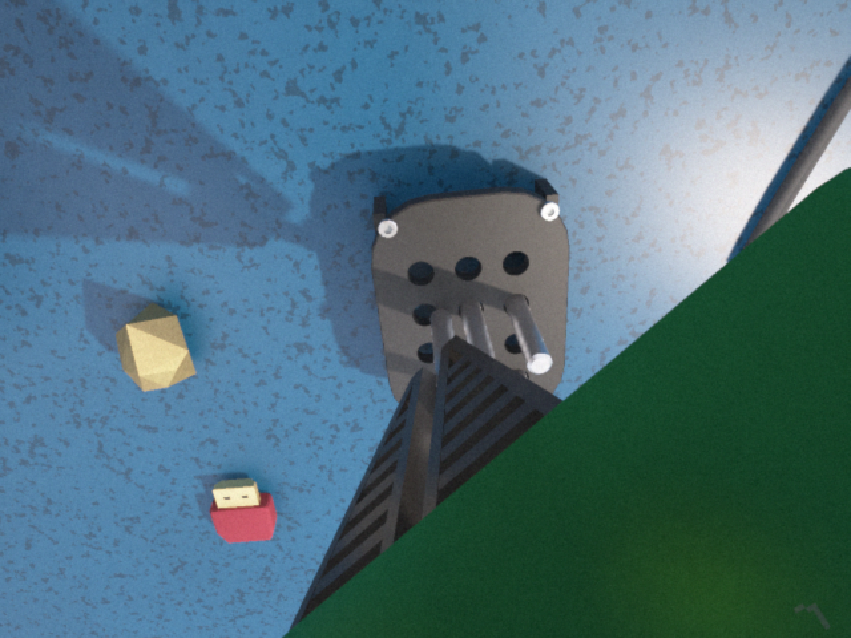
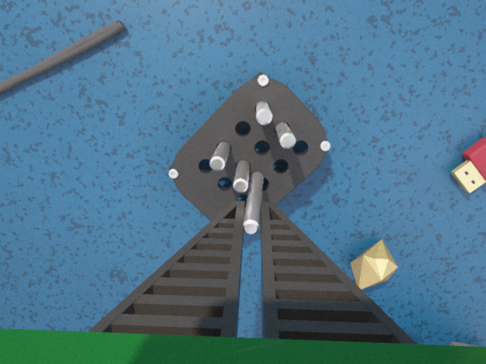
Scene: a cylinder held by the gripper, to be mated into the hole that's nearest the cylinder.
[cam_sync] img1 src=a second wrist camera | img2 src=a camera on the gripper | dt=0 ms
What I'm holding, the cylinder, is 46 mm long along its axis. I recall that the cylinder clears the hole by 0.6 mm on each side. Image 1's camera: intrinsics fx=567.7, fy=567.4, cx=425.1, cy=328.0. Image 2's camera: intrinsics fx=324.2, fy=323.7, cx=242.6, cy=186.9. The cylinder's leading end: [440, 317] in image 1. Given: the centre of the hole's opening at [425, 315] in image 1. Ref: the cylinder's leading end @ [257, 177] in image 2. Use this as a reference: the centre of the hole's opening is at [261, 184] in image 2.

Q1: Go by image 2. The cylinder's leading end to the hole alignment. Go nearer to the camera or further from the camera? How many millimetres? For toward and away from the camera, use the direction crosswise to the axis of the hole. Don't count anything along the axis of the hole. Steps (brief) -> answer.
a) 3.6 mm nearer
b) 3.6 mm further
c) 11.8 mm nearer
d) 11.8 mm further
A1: Image 2: tip at [257, 177], hole at [261, 184]
Image 1: tip at [440, 317], hole at [425, 315]
Let g be the gap along the axis, d the offset away from image 2's camera, and s the offset to the right in image 2
s ≈ -1.9 mm
In image 2 it looks -3.4 mm out along the axis: 0.32 g + 0.95 d + 0.02 s = -3.4
In image 1 it looks 1.1 mm out along the axis: 0.5 g - 0.59 d + 0.64 s = 1.1
Solving: g = 0.3 mm, d = -3.6 mm
=> b
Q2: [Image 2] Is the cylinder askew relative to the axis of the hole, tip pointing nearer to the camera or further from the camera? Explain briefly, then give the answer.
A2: If it were straight, the cylinder would be seen about 17° from end-on
It's seen about 22° from end-on
Its rear end leans 22 - 17 = 5° further from the camera, so its tip points nearer to the camera
=> Nearer
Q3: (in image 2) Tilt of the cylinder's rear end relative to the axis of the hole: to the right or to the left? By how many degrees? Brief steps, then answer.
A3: Tip at [257, 177]
30 mm back along its center line: [253, 206]
If it were straight, that would be at [257, 201]
The difference has a component of 4.3 px to the left
At about 2.71 px/mm, that's 4.3 / 2.71 = 1.6 mm
Its rear end leans asin(1.6 / 30) = 3° that way, so its tip points to the right
=> Left, 3 degrees
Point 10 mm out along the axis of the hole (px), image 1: [427, 335]
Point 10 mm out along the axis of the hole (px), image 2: [262, 191]
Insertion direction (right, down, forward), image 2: [0.04, -0.33, 0.94]
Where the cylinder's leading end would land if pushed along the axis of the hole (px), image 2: [257, 176]
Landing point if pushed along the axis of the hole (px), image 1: [440, 316]
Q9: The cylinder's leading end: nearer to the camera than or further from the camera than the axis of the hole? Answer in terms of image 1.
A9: Further
